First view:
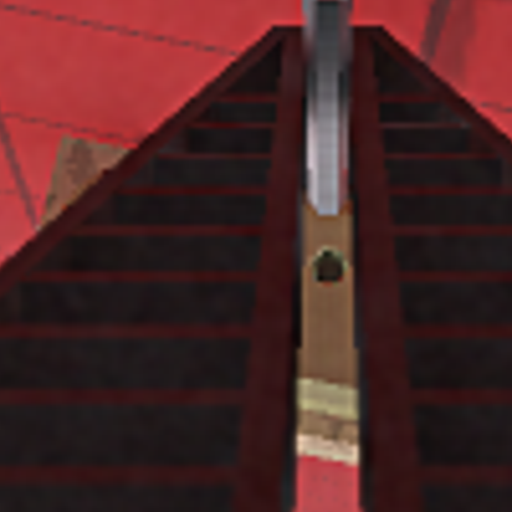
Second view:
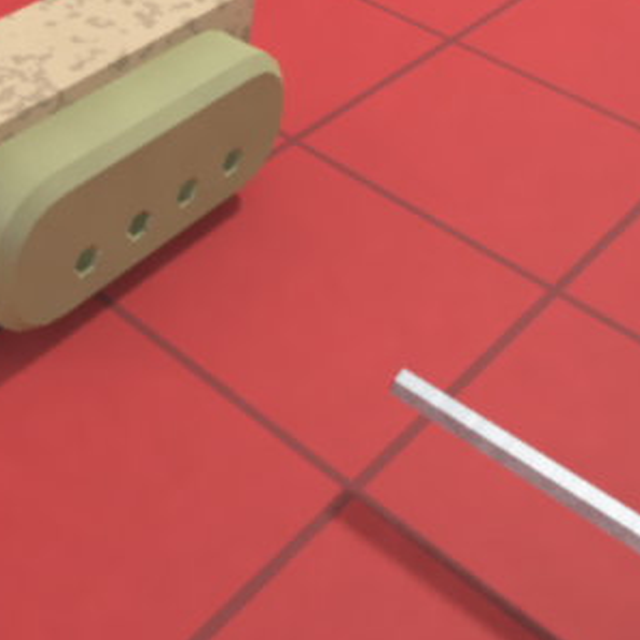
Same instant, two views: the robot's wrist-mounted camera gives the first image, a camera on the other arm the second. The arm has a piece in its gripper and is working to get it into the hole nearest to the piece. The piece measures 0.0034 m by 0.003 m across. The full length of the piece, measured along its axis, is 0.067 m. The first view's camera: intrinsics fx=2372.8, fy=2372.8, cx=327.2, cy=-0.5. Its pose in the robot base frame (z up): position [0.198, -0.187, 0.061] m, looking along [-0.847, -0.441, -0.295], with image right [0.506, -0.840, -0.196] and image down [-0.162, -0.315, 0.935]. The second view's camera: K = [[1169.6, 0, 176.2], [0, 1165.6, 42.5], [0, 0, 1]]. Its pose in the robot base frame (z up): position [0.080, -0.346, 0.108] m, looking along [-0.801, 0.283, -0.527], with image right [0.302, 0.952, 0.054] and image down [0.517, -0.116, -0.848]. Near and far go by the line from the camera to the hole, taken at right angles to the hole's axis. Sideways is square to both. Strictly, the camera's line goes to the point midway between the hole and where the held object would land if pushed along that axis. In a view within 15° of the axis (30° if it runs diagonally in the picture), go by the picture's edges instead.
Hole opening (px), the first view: [329, 266]
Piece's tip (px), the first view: [327, 198]
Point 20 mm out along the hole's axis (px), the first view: [329, 227]
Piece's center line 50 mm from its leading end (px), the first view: [327, 50]
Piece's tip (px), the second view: [397, 381]
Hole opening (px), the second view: [139, 225]
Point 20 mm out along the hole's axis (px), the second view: [265, 305]
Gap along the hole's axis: 37.7 mm
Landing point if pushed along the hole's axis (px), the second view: [140, 219]
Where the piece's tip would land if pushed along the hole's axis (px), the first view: [327, 274]
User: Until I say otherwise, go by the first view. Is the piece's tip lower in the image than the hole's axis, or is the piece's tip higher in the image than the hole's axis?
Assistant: Lower
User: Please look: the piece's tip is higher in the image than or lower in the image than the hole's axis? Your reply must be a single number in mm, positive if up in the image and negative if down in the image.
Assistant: -1.0
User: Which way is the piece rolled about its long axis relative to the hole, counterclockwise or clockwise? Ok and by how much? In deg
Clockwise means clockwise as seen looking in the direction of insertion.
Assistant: Hard to tell from this view: somewhere between 8° clockwise and 20° counterclockwise. I'd look again from closer, or from another side.
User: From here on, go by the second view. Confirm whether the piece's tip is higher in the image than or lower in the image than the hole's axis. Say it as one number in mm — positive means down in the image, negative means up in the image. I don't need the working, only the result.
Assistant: -0.7
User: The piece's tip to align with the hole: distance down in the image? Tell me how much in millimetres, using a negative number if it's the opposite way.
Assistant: 0.7
